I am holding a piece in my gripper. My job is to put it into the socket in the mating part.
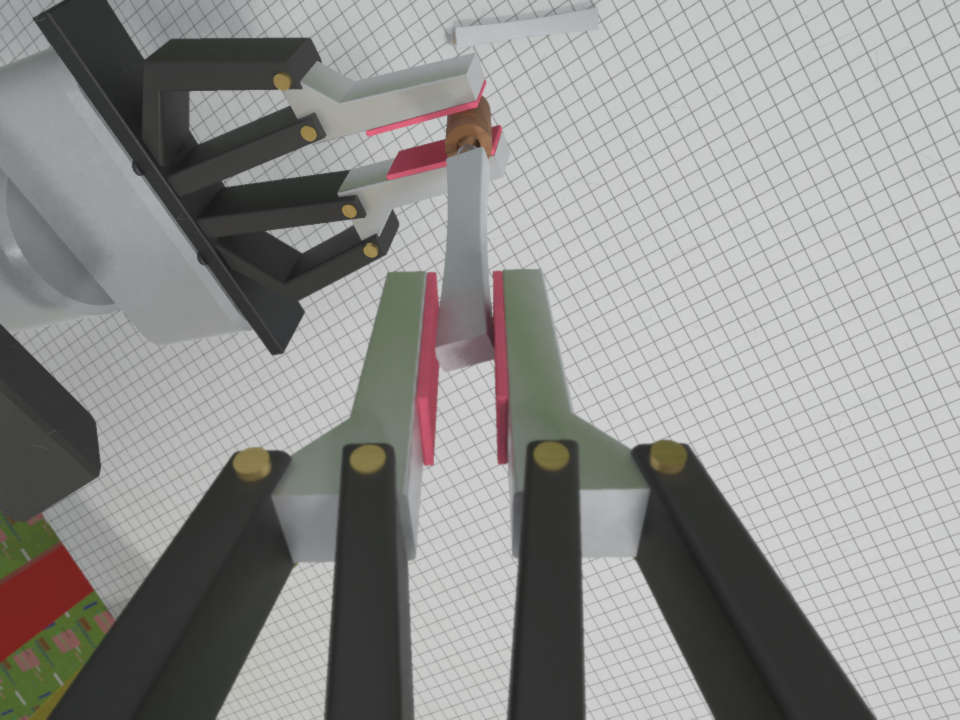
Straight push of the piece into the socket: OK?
Yes. It's lined up and straight, so push it straight in.

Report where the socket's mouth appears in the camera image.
(468, 147)

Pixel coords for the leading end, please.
(468, 154)

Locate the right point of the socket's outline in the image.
(480, 147)

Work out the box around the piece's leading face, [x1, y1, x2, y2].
[457, 143, 479, 164]

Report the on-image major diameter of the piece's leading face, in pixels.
23

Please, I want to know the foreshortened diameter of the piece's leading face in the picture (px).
21

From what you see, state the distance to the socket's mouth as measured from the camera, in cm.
19.6 cm

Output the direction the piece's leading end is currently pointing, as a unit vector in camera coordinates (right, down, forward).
[-0.01, -0.65, 0.76]

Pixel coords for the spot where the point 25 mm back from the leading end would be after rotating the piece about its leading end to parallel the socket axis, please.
(467, 201)

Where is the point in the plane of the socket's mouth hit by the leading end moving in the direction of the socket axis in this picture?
(468, 147)

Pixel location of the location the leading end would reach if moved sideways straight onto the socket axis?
(468, 154)

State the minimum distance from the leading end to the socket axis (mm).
0.0
